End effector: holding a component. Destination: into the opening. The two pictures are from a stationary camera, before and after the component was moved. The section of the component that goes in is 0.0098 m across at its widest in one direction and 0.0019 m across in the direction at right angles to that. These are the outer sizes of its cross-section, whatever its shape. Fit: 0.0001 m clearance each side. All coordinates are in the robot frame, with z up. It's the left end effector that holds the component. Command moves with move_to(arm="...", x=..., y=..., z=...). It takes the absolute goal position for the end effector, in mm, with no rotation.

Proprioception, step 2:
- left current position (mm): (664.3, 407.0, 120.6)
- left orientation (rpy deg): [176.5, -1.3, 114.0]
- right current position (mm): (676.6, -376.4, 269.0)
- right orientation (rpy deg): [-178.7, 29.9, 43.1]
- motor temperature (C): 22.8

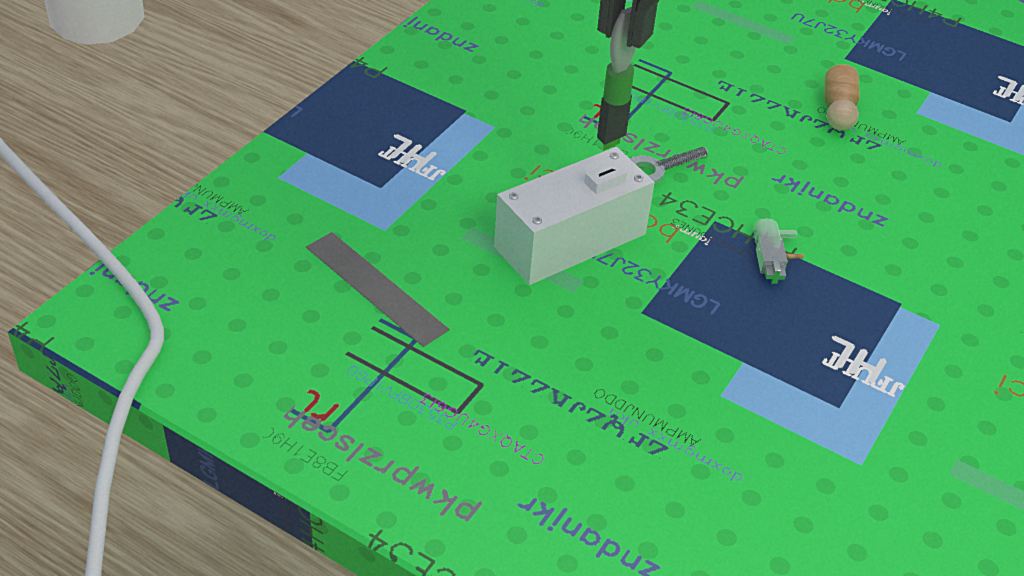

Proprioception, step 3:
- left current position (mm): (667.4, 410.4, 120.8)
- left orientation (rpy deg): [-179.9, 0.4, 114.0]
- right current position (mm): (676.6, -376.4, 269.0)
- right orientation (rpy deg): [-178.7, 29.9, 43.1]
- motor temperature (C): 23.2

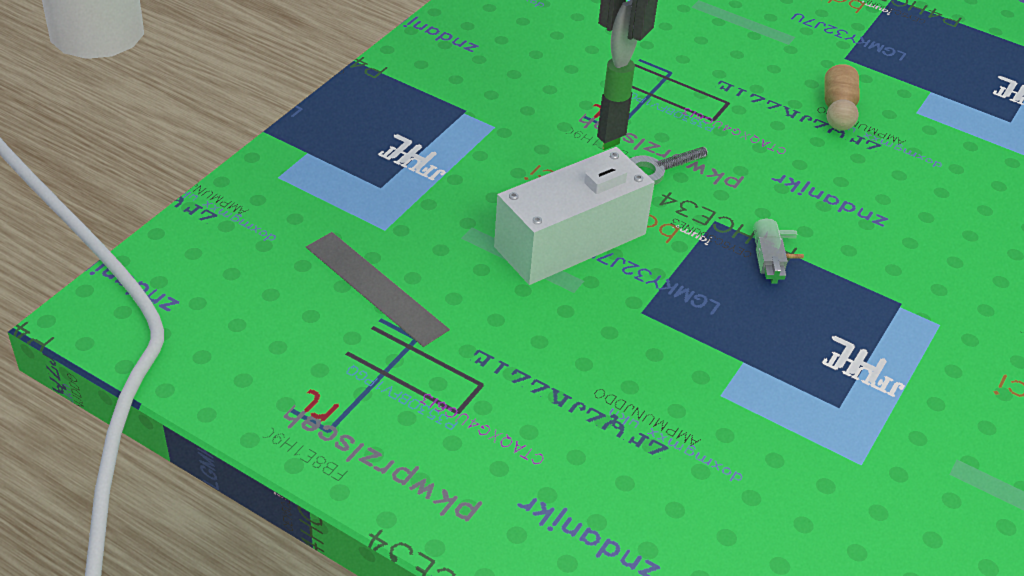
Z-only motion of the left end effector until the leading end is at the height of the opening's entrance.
move_to(arm="left", x=667.4, y=410.4, z=104.9)

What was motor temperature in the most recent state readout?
23.2 C
